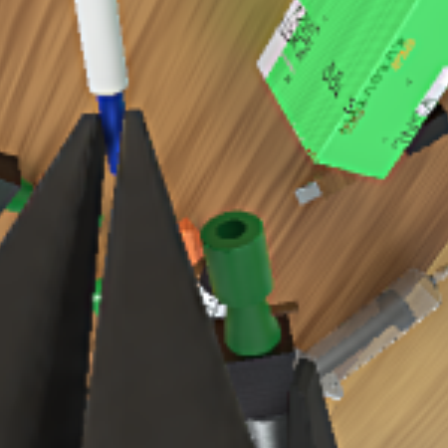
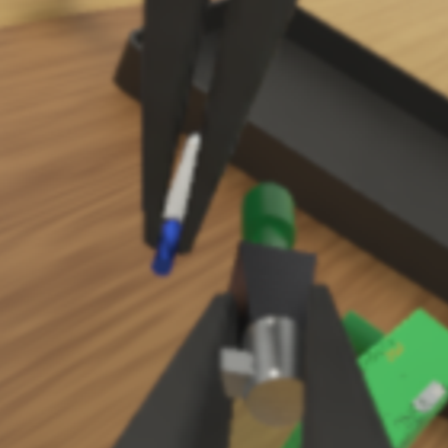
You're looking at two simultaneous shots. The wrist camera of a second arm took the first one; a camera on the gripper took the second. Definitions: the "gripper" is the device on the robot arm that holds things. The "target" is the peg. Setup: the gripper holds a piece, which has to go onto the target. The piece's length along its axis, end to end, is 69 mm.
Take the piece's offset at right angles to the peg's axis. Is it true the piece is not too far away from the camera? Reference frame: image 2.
Yes
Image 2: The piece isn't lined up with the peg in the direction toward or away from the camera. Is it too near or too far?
Too near
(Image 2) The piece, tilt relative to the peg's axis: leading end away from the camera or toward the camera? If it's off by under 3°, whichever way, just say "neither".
neither
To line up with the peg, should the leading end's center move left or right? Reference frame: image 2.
Left
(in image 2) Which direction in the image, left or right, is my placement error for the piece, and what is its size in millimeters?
Right, 21 mm
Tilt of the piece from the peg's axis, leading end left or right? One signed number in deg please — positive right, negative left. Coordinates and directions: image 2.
-4.8
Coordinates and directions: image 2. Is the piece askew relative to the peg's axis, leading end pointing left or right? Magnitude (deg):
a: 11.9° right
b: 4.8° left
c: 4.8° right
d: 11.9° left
b
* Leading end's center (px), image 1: [231, 229]
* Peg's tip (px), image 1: [122, 168]
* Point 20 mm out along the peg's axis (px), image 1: [134, 241]
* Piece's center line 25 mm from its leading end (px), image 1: [249, 320]
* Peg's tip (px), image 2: [161, 267]
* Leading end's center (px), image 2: [266, 206]
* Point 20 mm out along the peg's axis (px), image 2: [147, 312]
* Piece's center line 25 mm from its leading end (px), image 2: [270, 263]
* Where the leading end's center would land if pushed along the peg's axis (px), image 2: [266, 204]
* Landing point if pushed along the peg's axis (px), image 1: [230, 225]
